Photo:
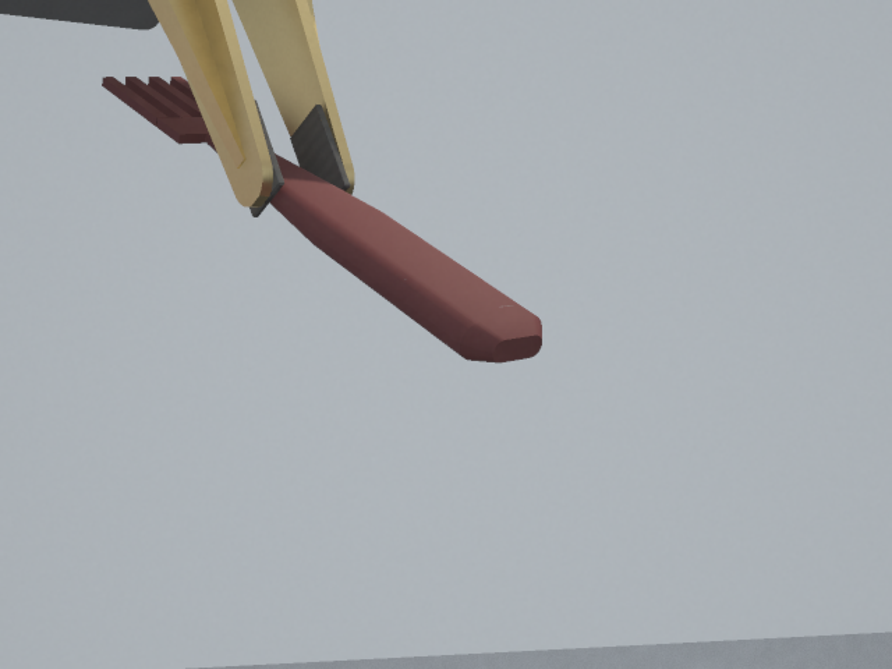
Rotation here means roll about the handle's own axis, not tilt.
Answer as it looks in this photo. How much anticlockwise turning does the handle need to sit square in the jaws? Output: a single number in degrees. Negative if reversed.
-5
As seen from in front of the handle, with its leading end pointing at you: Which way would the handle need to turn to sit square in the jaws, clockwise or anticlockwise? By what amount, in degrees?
Clockwise, 5°
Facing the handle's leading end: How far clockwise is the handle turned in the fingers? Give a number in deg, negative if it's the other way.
-5
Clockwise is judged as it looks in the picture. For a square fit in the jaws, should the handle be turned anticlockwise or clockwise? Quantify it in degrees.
Clockwise, 5°
